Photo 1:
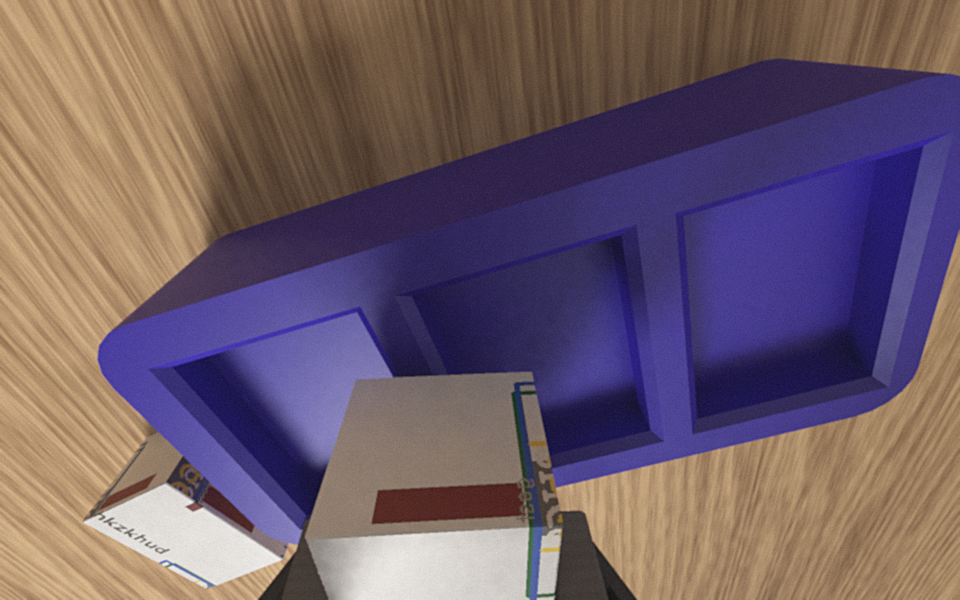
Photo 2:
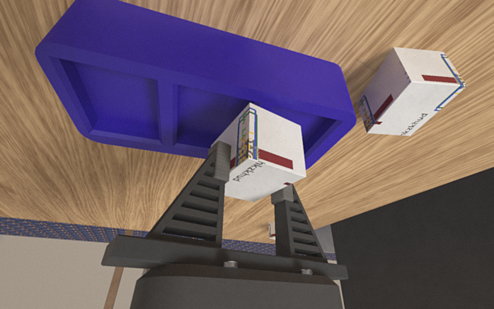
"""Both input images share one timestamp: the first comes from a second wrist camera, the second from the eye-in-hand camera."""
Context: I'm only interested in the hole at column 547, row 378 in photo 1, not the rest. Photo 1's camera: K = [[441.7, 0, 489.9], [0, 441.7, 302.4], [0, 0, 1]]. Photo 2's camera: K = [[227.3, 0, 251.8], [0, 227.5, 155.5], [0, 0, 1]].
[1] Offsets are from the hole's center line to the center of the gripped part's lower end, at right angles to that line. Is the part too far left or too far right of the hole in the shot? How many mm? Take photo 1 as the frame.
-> Left, 19.7 mm

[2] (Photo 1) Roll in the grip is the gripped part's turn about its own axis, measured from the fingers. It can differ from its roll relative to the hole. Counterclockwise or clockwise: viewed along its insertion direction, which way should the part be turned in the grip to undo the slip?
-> It should be turned clockwise in the grip.

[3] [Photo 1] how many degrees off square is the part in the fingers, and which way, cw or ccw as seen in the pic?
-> 3.9° ccw

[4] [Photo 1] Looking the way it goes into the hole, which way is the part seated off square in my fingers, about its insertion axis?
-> Counterclockwise

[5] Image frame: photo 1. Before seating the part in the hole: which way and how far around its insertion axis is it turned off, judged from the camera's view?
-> clockwise 16.1°

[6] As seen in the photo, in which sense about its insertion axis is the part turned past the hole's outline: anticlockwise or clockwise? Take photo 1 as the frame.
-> clockwise

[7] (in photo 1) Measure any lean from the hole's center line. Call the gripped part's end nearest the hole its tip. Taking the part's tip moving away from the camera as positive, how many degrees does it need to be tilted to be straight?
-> -1.5°

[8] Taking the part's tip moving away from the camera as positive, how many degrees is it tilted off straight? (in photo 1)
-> 1.5°

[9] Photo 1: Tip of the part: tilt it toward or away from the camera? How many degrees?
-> Toward, 1.5°

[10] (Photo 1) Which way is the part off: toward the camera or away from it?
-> Away from the camera, 12.0 mm.

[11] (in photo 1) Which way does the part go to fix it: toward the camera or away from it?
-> Toward the camera, 12.0 mm.
